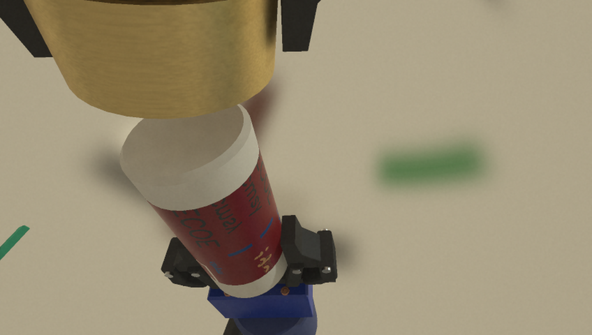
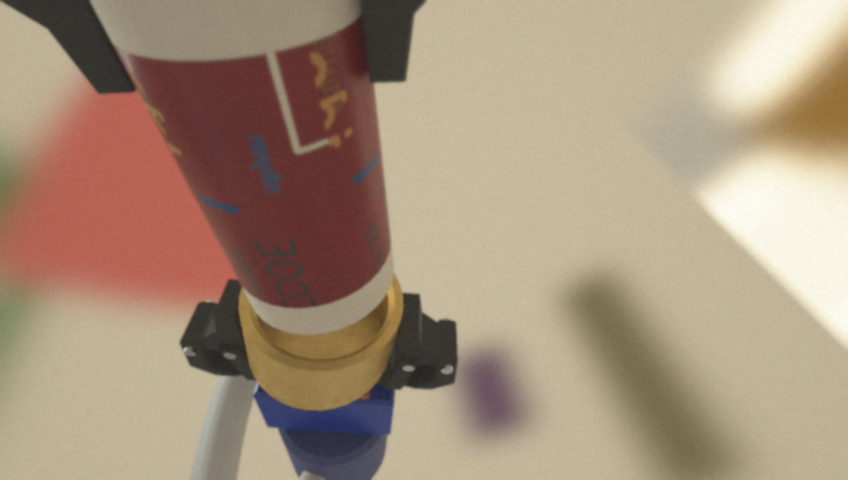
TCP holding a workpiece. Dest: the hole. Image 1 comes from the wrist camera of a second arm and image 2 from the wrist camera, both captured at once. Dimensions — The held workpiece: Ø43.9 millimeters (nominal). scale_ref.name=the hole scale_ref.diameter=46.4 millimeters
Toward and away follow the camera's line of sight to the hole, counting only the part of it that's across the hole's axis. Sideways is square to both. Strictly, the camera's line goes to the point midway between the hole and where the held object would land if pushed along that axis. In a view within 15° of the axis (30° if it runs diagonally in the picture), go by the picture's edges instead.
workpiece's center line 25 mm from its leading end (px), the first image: [209, 179]
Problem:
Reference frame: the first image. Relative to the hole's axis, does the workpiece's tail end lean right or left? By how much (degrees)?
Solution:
12 degrees right
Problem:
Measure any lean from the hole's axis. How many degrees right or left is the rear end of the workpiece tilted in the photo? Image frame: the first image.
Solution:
12° right.
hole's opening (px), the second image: [324, 296]
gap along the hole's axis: 20.7 mm
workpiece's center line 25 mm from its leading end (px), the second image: [305, 216]
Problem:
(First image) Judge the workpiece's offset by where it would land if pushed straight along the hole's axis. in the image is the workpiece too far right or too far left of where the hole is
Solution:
too far left
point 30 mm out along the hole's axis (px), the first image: [193, 137]
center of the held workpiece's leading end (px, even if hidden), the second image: [323, 276]
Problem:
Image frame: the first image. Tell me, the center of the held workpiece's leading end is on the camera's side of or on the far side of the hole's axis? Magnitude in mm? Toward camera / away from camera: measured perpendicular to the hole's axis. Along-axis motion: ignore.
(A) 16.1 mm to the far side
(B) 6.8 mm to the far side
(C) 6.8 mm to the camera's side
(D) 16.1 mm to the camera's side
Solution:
C
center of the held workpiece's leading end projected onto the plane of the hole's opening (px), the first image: [171, 72]
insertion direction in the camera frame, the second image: [-0.20, 0.68, 0.71]
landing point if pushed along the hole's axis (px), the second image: [321, 313]
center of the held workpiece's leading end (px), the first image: [184, 130]
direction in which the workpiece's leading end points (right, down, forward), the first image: [-0.13, -0.68, -0.73]
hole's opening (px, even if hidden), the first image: [178, 60]
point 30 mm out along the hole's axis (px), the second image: [328, 239]
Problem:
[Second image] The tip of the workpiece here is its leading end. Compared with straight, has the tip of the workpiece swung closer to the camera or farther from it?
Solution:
closer
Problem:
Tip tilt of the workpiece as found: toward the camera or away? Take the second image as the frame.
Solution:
As found, the tip is tilted 2° toward the camera.
